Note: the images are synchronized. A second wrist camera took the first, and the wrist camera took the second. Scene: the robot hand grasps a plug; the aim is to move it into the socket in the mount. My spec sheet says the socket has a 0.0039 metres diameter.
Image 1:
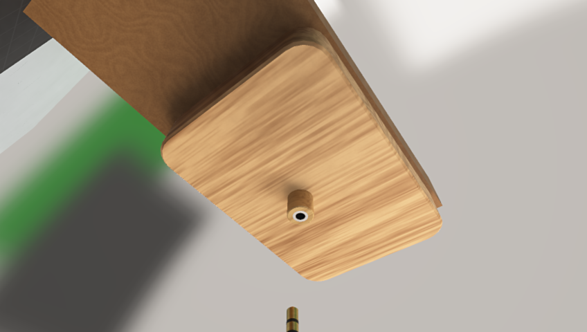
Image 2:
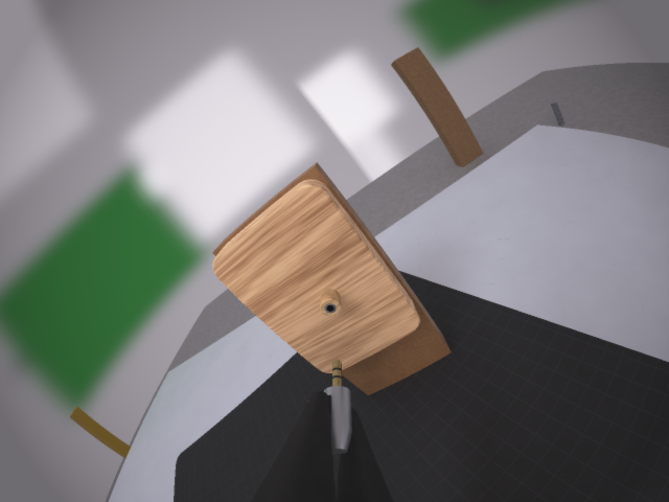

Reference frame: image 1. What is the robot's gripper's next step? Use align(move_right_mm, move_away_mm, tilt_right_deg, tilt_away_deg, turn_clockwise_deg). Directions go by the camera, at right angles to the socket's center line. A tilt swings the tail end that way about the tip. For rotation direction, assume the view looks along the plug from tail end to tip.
align(2.3, -1.6, -1, 6, 0)
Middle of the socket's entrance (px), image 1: (300, 216)
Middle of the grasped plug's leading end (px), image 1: (292, 309)
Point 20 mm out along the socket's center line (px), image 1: (300, 259)
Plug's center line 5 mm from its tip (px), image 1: (292, 324)
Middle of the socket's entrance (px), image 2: (330, 308)
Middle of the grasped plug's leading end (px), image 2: (336, 361)
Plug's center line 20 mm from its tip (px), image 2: (337, 407)
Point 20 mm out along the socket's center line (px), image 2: (330, 335)
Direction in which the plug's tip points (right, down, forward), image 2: [0.00, -0.51, 0.86]
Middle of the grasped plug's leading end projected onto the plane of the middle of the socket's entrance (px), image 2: (335, 305)
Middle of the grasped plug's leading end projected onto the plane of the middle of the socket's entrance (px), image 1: (294, 218)
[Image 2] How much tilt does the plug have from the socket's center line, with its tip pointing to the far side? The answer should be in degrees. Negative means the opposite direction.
-6.4
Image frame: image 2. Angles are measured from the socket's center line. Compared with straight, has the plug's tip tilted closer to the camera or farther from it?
Closer to the camera.
